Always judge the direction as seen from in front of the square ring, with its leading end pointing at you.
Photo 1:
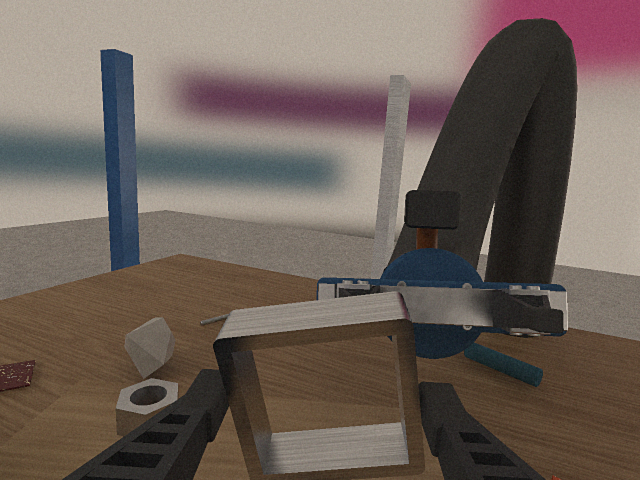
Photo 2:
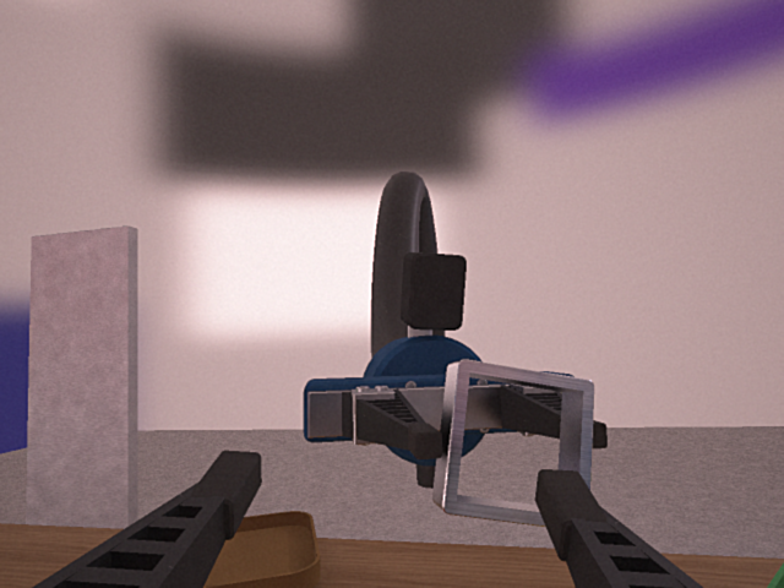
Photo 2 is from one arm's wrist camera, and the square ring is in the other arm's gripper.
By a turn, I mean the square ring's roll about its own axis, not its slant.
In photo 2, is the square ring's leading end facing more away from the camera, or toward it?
Toward

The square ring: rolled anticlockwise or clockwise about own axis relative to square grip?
Clockwise
